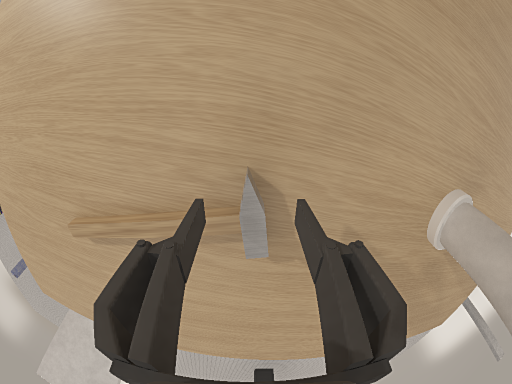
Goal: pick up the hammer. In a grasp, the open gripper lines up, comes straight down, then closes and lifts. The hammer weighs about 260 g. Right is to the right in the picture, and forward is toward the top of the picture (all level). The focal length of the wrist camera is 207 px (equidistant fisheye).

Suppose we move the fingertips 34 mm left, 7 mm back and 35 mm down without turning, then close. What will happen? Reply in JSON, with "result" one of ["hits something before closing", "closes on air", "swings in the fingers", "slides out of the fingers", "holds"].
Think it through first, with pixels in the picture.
Open fingertips: [176, 197] and [247, 198]
Their height above the table: 7 mm
Way in: a finger hits the hammer at [247, 194].
Answer: {"result": "hits something before closing"}

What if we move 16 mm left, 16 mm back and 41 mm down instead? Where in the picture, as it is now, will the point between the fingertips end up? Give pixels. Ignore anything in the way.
[232, 203]

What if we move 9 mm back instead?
[250, 222]
